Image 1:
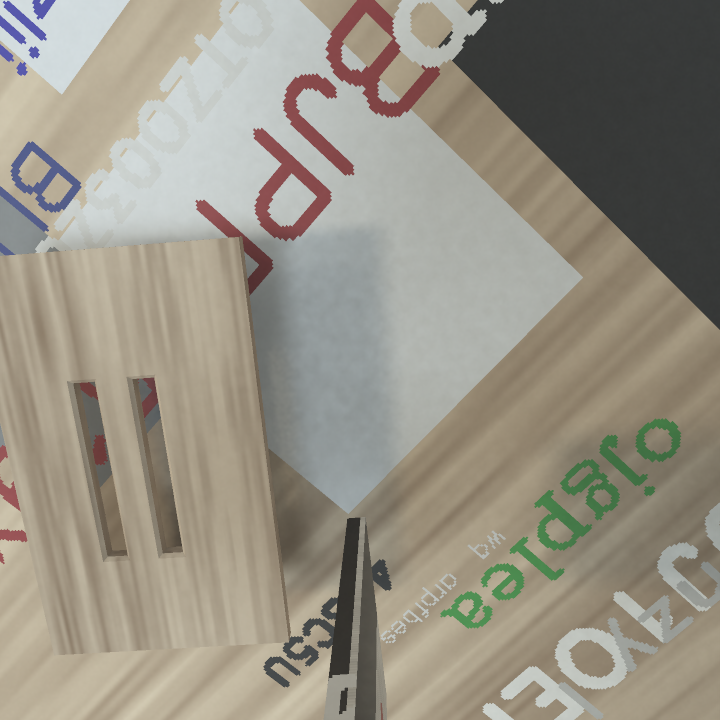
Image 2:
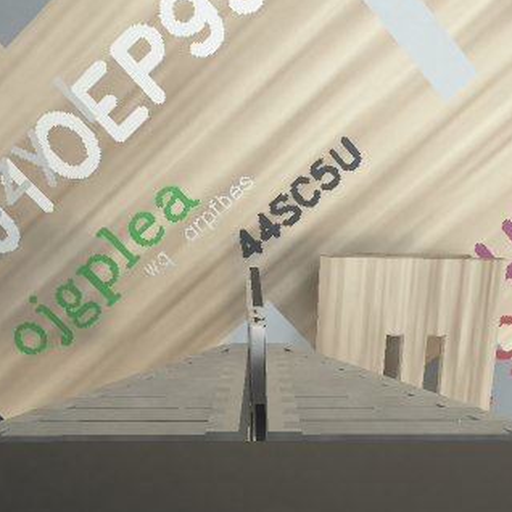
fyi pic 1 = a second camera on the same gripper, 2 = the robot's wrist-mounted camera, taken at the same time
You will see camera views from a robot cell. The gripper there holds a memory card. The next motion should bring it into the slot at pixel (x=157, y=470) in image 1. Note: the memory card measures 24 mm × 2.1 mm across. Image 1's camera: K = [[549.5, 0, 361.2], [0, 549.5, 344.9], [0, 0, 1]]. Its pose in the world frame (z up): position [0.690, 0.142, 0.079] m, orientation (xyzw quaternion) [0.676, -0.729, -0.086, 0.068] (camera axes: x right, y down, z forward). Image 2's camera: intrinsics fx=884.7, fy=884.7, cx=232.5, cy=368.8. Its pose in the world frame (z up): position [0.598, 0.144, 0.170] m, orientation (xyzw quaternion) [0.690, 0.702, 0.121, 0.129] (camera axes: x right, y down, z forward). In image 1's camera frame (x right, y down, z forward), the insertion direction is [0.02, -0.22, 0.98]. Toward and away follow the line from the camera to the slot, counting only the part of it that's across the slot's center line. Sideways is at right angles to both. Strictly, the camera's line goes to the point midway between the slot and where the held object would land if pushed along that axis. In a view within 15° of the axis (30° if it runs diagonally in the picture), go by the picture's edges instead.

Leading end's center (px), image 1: (367, 609)
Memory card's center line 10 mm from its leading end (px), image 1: (365, 675)
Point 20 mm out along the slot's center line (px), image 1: (77, 562)
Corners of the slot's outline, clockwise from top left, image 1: (130, 380), (152, 378), (182, 554), (161, 555)
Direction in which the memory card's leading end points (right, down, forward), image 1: [0.04, -0.21, 0.98]
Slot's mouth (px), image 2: (389, 397)
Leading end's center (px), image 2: (252, 333)
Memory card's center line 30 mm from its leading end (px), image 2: (258, 401)
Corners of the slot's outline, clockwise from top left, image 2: (386, 336), (401, 336), (391, 456), (377, 456)
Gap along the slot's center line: 9.2 mm
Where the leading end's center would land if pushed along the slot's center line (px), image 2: (252, 318)
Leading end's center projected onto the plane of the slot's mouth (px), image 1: (368, 562)

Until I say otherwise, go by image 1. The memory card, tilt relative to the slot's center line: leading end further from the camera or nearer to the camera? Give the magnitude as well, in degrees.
0°

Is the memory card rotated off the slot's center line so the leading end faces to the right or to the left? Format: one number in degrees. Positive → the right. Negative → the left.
+1

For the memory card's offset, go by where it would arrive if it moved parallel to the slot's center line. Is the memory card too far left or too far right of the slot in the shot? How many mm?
Right, 30.4 mm

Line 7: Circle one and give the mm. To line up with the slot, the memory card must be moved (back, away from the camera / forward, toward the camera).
Forward, toward the camera, 2.9 mm

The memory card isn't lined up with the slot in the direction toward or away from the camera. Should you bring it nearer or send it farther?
Nearer

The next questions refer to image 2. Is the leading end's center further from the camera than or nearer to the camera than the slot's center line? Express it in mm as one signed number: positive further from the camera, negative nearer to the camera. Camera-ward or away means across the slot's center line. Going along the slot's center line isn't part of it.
-21.7

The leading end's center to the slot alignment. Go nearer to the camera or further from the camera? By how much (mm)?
Further, 21.7 mm
